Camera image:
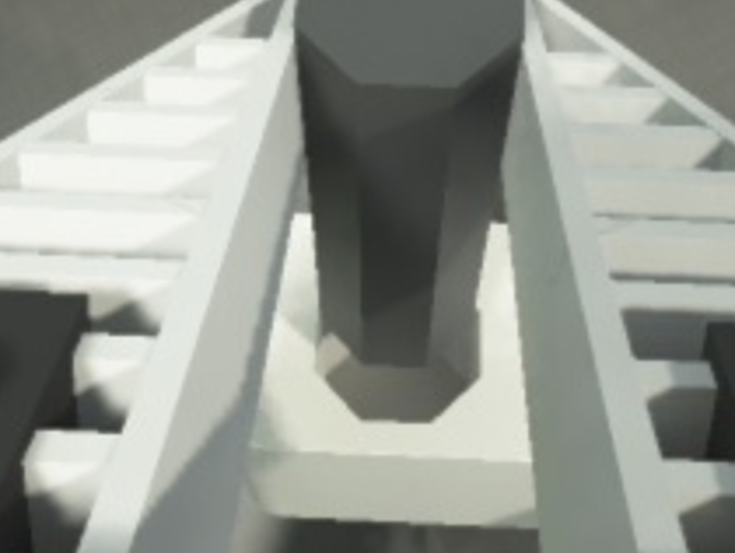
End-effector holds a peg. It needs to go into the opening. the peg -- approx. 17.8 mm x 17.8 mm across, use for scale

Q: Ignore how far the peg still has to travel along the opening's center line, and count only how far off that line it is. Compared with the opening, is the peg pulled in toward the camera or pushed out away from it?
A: Pushed out
